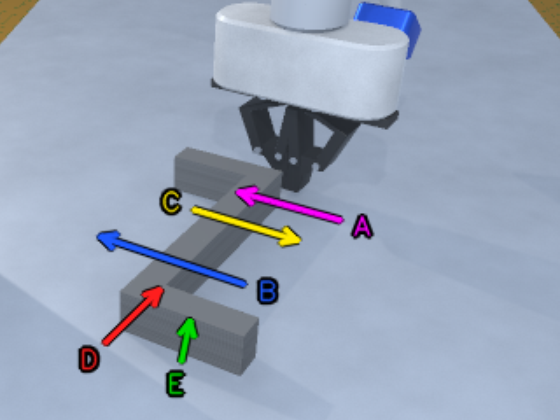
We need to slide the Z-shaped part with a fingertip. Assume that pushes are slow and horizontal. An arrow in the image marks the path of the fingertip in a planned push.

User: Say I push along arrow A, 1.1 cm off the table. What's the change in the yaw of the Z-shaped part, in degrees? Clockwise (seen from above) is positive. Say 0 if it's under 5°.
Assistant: -17
